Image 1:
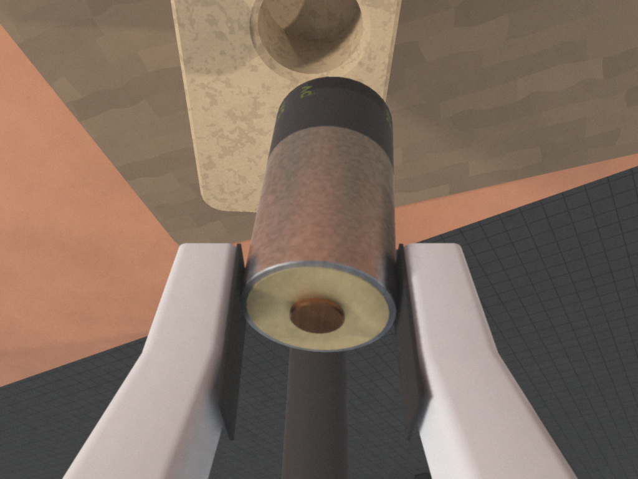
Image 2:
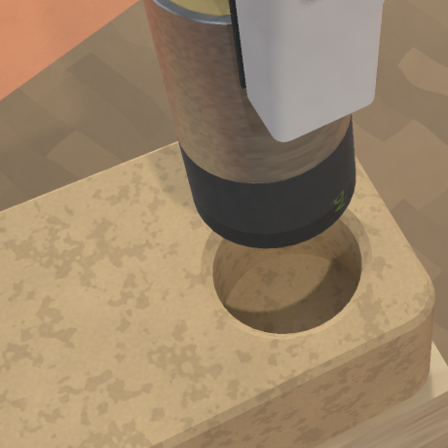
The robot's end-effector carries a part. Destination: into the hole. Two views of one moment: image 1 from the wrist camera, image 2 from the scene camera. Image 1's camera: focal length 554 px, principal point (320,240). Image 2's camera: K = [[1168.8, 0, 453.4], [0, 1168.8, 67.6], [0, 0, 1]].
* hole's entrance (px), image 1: (310,31)
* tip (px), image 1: (334,126)
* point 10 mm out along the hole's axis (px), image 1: (308,50)
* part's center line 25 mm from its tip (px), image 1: (327,205)
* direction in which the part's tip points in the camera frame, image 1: [0.07, -0.75, 0.66]
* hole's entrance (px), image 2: (287,260)
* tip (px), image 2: (274,181)
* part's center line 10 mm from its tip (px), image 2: (268,142)
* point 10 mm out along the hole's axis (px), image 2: (283,233)
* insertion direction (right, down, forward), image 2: [-0.05, 0.63, 0.78]
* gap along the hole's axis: 38 mm
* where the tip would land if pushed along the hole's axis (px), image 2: (289,294)
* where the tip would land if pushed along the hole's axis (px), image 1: (334,41)
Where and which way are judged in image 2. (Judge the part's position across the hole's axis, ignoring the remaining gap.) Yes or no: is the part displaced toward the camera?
Yes
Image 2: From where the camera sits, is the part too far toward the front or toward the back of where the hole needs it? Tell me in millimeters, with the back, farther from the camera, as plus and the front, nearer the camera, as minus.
-7 mm
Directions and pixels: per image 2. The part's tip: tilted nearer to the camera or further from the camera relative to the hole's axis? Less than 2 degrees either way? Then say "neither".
nearer
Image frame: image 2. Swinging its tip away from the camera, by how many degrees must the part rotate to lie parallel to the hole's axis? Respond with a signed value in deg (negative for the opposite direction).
3
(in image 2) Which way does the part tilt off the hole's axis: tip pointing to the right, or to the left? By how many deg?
right, 1 degree
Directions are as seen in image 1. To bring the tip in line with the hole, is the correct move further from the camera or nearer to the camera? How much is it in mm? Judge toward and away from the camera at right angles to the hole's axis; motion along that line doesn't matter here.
nearer, 3 mm
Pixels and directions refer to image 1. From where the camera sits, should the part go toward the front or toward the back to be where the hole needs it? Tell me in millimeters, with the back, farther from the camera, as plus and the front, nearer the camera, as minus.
-3 mm
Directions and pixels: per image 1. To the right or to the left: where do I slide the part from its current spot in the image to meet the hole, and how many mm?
To the left, 7 mm
